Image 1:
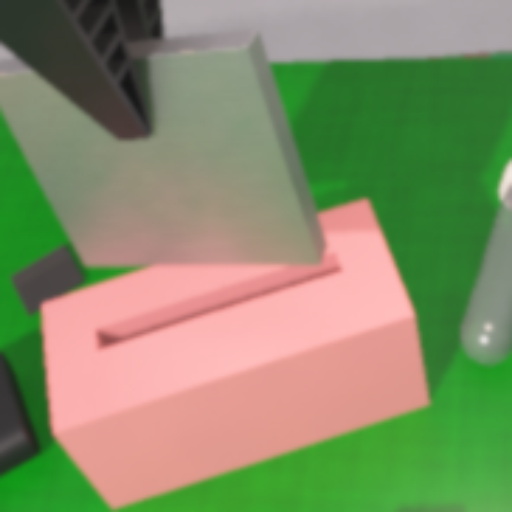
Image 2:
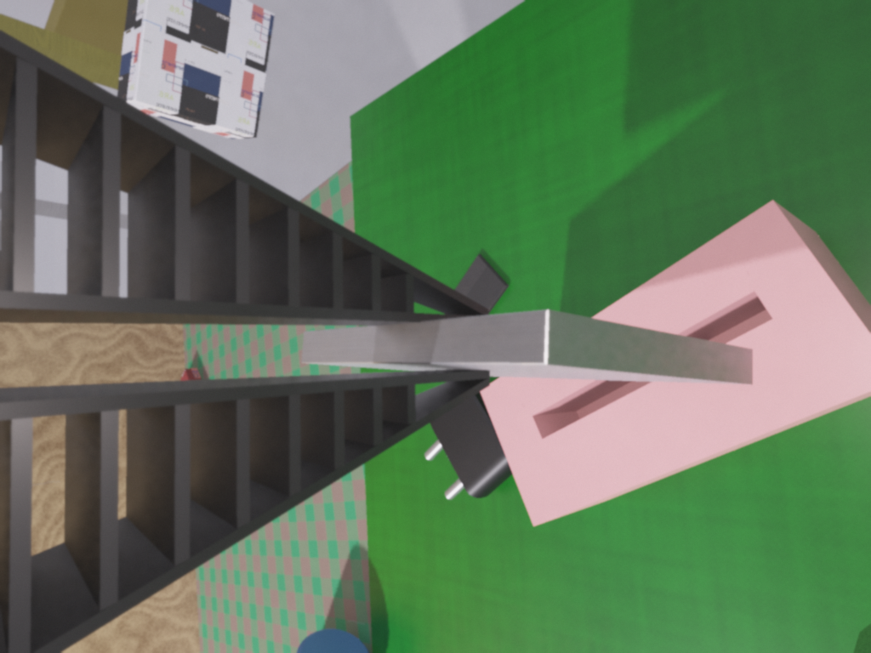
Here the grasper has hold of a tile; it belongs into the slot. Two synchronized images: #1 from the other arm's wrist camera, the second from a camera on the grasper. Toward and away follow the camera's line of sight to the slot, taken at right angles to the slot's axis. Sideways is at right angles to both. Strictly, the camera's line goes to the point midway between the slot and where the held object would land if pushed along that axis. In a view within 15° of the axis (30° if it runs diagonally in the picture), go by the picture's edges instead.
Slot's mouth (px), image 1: (216, 300)
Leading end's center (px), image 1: (200, 256)
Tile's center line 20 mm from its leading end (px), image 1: (173, 196)
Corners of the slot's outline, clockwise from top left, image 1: (95, 329), (335, 251), (342, 271), (97, 350)
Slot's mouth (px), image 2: (634, 374)
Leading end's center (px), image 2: (602, 365)
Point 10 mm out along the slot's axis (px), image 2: (615, 375)
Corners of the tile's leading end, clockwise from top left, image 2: (500, 352), (753, 349), (753, 384), (499, 376)
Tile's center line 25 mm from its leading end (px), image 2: (532, 358)
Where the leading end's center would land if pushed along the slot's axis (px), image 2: (630, 365)
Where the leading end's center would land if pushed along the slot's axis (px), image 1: (215, 293)

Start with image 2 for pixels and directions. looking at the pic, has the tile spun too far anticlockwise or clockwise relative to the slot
clockwise

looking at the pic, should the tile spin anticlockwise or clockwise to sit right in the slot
anticlockwise

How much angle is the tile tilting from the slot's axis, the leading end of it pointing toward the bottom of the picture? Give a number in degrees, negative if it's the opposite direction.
3.7

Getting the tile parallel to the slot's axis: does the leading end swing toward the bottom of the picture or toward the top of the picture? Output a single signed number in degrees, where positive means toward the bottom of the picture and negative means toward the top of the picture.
-3.7

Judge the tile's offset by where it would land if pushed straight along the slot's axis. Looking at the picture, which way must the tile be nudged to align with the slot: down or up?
Down

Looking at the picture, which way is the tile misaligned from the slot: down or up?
Up

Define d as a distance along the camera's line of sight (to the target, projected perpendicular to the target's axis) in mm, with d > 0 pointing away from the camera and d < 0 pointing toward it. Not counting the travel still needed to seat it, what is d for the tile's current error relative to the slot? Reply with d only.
1.0

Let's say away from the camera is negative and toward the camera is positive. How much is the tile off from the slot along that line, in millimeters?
-1.0 mm

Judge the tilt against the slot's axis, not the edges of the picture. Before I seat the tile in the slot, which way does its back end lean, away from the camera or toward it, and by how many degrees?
Away from the camera, by 5.6 degrees.
